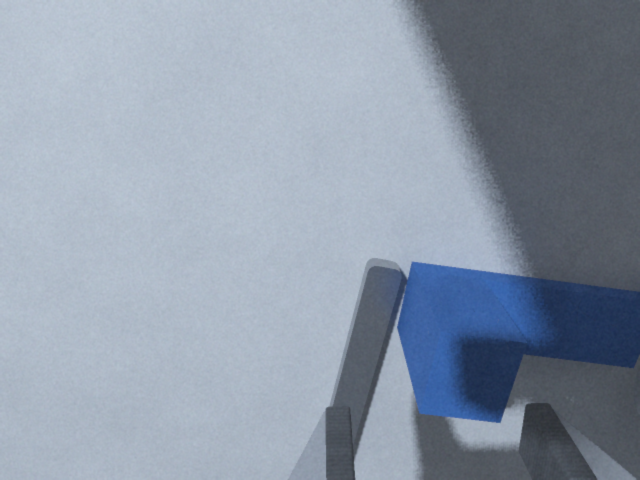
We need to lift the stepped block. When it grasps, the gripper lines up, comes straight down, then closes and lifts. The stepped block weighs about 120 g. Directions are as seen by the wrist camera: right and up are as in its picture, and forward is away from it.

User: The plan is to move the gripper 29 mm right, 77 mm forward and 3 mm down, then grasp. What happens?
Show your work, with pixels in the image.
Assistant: Open fingertips: [401, 375] and [516, 373]
Their height above the table: 35 mm
Way in: clear.
The fingers overlap it by 33 mm from their tips.
Width at the pads: 34 mm
Once gripped, the pads press on it about 5° from head-on.
Weight: about 120 g
Center of mass: [486, 329], 25 mm horizontally from the middle of where it's gripped
The pads can hold that.
Answer: It's held firmly, and lifts cleanly.
